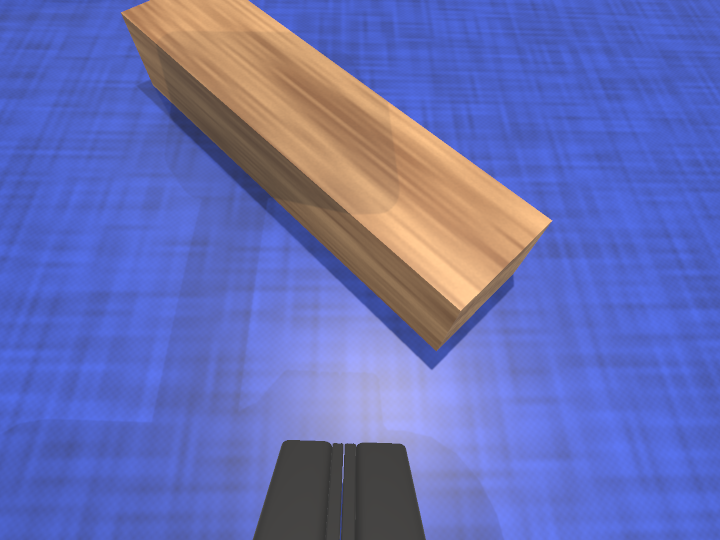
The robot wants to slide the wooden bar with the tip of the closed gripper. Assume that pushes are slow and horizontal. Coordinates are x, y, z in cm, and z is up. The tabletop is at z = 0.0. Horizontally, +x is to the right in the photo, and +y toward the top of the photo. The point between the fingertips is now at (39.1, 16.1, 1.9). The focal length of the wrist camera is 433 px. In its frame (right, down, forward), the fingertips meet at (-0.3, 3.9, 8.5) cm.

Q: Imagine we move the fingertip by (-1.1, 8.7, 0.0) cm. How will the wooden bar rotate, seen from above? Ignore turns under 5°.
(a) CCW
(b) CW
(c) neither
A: a
